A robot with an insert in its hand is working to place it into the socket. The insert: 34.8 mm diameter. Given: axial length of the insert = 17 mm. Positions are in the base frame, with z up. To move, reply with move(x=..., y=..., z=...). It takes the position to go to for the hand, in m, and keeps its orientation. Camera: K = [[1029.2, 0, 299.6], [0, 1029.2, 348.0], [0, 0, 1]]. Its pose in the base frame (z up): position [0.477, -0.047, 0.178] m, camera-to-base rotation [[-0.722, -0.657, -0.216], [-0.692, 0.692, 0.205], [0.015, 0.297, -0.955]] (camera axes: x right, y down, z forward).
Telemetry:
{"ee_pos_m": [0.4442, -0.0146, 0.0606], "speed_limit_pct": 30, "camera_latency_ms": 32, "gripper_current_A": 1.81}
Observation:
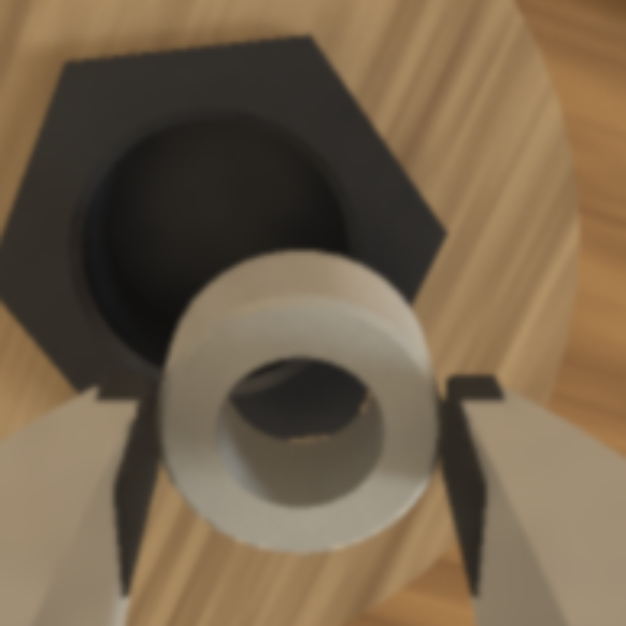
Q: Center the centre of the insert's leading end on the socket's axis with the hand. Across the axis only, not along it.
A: move(x=0.4619, y=-0.0159, z=0.0606)

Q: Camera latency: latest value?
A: 32 ms
